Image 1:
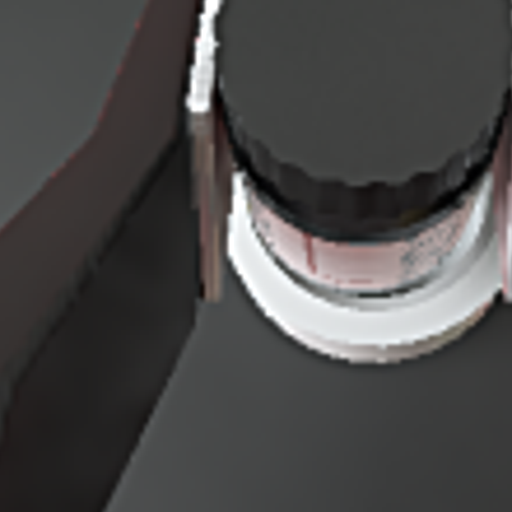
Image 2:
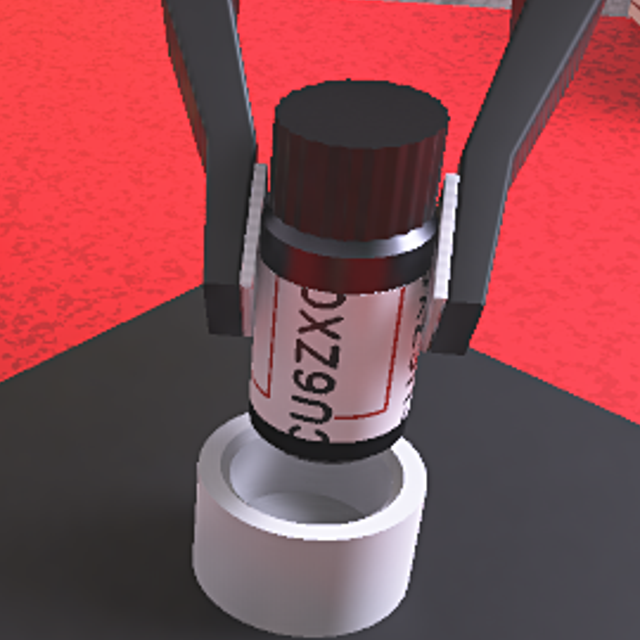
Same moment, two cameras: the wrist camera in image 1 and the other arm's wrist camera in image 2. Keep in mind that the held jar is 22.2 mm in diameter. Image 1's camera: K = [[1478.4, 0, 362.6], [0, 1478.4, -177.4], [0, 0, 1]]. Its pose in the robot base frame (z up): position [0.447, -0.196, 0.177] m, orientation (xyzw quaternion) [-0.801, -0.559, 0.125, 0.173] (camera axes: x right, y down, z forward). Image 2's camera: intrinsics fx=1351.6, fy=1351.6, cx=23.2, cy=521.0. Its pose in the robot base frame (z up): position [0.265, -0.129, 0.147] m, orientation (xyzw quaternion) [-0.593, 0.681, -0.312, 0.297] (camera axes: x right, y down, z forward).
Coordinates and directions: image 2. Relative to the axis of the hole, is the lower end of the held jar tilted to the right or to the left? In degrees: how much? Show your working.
Lower end at (325, 426)
30 mm back along its center line: (346, 239)
If it were straight, that would be at (350, 238)
The difference has a component of 3.2 px to the left
At about 7.84 px/mm, that's 3.2 / 7.84 = 0.4 mm
Its upper end leans asin(0.4 / 30) = 1° that way, so its lower end points to the right
=> 1° right
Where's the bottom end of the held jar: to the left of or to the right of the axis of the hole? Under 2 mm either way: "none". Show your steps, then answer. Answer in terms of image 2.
Lower end at (325, 426), hole at (311, 468)
Gap along the axis ≈ 6.5 mm
Pushed straight in, it lands at (321, 462)
Its miss has a component of 8.8 px to the right
Scale that way ≈ 6.94 px/mm
Offset = 8.8 / 6.94 = 1.3 mm
=> none
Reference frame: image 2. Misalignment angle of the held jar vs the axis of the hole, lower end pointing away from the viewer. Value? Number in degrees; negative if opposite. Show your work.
If it were straight, the held jar would be seen about 55° from end-on
It's seen about 55° from end-on
Its upper end leans 55 - 55 = 0°
=> 0
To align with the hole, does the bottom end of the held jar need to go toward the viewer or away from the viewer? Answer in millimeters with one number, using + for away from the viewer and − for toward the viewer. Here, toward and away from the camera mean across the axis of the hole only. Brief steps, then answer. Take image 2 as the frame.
Lower end at (325, 426), hole at (311, 468)
Gap along the axis ≈ 6.5 mm
Pushed straight in, it lands at (321, 462)
Its miss has a component of 6.8 px away from the viewer
Scale that way ≈ 4.02 px/mm
Offset = 6.8 / 4.02 = 1.7 mm
=> -1.7
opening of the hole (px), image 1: (374, 174)
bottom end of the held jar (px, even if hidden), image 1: (361, 178)
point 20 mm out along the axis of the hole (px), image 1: (374, 129)
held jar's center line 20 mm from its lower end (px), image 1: (362, 128)
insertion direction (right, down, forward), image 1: [0.01, 0.42, 0.91]
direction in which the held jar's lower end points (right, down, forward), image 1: [-0.01, 0.43, 0.90]
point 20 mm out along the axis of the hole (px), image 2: (325, 351)
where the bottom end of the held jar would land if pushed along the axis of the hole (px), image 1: (361, 191)
